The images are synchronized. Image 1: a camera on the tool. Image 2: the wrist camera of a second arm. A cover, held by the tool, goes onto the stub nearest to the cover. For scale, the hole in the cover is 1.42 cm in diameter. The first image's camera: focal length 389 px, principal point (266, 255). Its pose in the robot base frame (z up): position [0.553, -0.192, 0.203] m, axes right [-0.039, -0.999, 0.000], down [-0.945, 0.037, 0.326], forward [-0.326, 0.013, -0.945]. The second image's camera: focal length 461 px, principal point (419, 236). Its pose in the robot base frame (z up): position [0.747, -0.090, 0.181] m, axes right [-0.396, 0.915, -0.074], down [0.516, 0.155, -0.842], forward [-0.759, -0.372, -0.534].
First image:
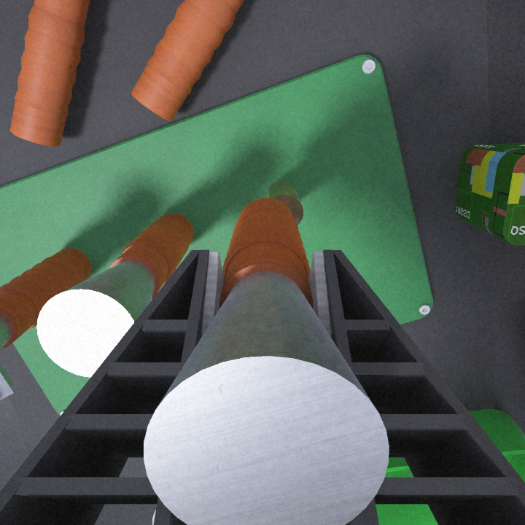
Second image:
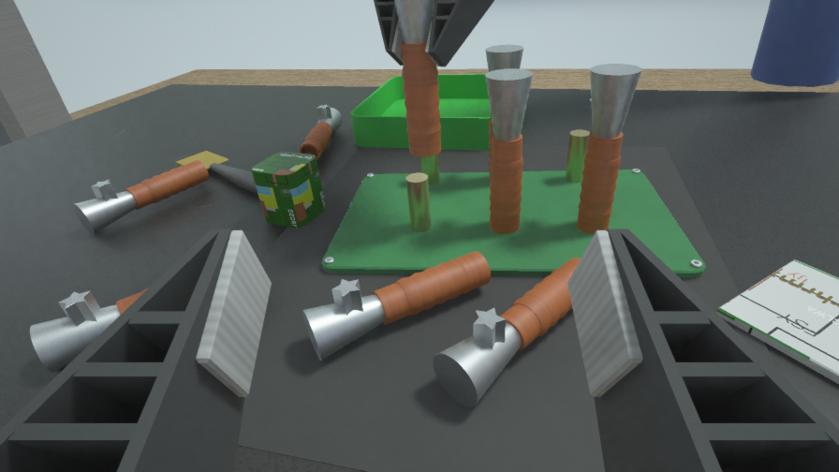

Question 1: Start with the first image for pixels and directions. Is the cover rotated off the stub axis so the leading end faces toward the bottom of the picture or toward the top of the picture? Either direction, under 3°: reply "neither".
neither

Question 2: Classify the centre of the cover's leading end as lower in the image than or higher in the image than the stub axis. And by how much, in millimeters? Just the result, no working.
0 mm

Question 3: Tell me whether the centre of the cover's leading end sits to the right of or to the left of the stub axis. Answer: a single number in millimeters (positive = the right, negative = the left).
-7

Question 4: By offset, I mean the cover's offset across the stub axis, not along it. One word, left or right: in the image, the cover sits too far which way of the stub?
left
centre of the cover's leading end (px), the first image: (266, 225)
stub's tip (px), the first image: (285, 212)
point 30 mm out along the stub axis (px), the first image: (290, 235)
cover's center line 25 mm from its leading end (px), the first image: (266, 249)
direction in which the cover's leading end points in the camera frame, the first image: [0.00, -0.33, 0.95]
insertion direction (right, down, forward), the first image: [0.00, -0.33, 0.95]
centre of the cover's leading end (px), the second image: (425, 150)
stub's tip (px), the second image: (416, 177)
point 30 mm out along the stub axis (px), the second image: (412, 128)
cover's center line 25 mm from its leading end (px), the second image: (422, 107)
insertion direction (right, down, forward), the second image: [0.07, 0.84, 0.53]
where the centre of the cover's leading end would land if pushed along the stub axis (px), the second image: (427, 178)
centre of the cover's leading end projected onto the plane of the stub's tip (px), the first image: (266, 213)

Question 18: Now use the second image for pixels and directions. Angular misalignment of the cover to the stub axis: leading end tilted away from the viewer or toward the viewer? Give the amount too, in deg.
0°

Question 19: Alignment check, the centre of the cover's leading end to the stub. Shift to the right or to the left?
left

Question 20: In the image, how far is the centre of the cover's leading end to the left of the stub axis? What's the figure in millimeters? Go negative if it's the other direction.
-6
